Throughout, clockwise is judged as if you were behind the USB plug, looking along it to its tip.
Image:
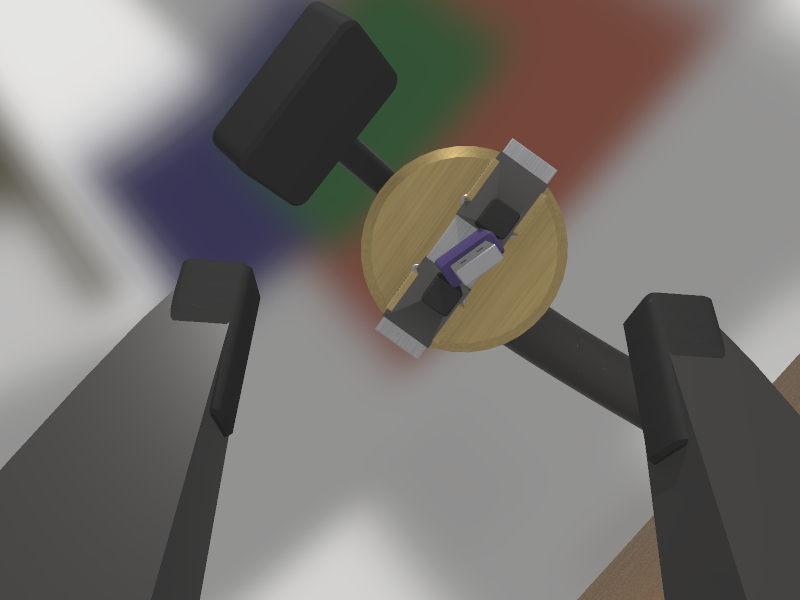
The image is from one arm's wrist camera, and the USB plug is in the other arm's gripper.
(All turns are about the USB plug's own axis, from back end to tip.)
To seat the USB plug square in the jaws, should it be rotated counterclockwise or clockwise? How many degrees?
clockwise, 19 degrees

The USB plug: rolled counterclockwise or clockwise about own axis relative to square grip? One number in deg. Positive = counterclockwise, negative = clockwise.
19
